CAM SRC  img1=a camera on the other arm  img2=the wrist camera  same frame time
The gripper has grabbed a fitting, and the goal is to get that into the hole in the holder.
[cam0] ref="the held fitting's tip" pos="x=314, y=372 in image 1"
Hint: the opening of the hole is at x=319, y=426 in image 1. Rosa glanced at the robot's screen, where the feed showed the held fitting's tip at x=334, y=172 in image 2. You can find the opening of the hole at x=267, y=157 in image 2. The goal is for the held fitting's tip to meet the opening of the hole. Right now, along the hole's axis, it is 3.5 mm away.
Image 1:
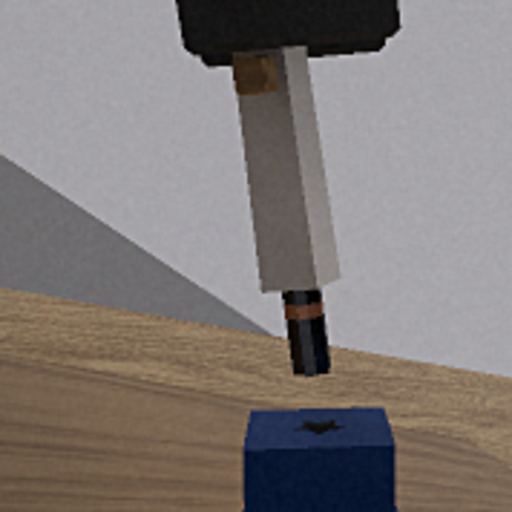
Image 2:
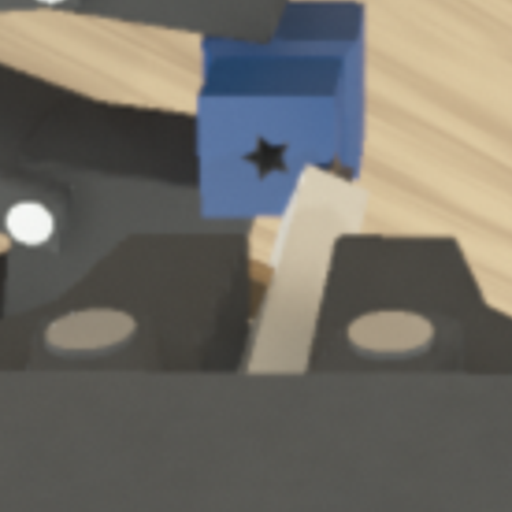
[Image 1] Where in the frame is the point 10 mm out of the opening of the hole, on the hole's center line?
x=318, y=317
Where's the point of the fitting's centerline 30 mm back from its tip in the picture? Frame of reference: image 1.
x=270, y=55
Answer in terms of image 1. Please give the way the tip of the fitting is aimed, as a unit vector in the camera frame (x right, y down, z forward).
[0.10, 0.98, 0.17]
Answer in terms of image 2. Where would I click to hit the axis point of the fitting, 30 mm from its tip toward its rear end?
x=295, y=319
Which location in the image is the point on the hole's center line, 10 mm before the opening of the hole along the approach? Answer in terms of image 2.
x=252, y=209
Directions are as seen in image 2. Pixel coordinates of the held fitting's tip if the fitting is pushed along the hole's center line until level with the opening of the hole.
x=337, y=155
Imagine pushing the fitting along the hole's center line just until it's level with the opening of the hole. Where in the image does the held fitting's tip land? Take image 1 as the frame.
x=314, y=408
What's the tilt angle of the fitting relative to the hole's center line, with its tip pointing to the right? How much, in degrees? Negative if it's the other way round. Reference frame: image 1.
7
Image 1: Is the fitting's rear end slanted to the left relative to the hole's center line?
yes
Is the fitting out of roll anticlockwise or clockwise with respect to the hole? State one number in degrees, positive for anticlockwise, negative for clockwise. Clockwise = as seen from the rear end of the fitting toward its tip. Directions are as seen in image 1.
-24
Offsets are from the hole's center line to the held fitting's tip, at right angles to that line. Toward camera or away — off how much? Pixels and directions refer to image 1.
6.7 mm away from the camera.
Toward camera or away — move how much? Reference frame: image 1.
6.7 mm toward the camera.
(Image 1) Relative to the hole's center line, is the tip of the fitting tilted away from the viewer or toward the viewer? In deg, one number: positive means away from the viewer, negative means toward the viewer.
1
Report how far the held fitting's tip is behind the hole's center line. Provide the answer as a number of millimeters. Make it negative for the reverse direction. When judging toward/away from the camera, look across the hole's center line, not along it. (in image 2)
-1.8
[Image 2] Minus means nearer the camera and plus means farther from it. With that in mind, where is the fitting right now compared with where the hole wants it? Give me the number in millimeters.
-1.8 mm
